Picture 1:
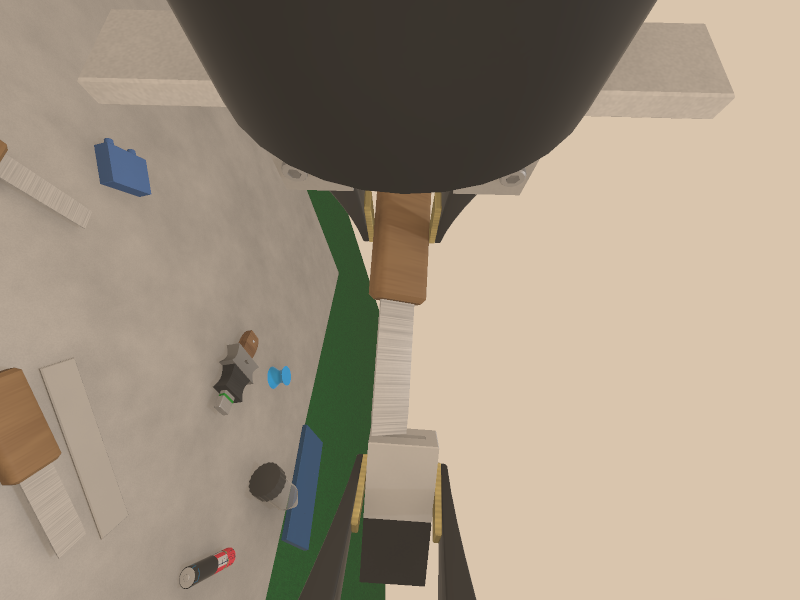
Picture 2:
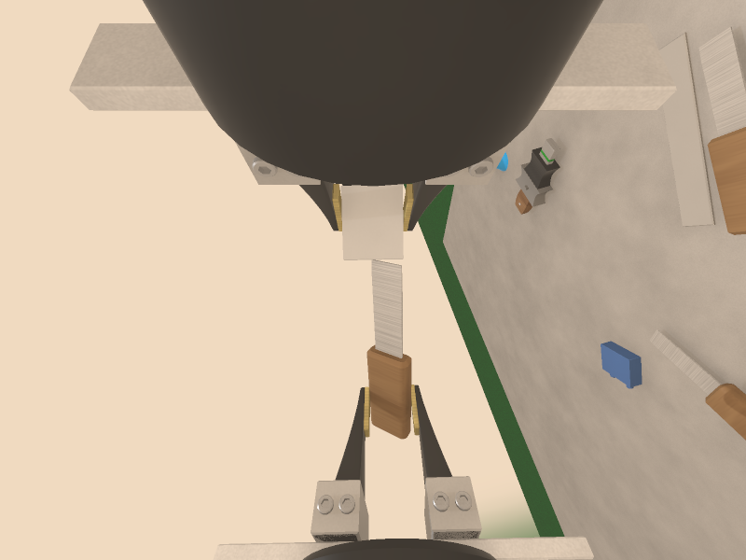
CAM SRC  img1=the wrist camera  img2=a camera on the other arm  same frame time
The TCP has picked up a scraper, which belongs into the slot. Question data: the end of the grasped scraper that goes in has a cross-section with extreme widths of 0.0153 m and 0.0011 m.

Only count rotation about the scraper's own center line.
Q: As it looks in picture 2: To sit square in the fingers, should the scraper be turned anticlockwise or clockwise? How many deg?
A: Anticlockwise, 31 degrees
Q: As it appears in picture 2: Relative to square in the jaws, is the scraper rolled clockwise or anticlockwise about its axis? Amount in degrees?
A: Clockwise, 31 degrees
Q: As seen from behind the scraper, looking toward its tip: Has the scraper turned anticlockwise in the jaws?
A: Yes
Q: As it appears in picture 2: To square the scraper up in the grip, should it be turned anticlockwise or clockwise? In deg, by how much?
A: Anticlockwise, 31 degrees
